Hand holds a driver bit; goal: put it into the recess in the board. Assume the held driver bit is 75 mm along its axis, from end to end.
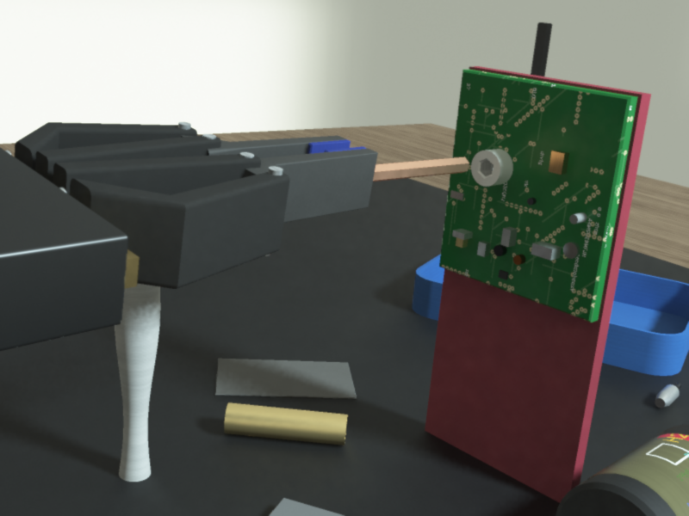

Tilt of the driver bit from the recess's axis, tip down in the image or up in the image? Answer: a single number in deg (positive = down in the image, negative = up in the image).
1
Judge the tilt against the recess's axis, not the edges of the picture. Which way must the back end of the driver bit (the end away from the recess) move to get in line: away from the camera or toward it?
Toward it
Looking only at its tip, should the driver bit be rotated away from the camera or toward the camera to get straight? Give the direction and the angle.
Away from the camera, 4°
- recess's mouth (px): (485, 168)
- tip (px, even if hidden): (464, 164)
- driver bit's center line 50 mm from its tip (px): (378, 172)
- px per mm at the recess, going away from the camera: 1.8
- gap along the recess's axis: 15.0 mm
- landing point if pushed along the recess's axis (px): (485, 162)
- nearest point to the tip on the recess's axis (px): (464, 171)
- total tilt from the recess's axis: 4 degrees
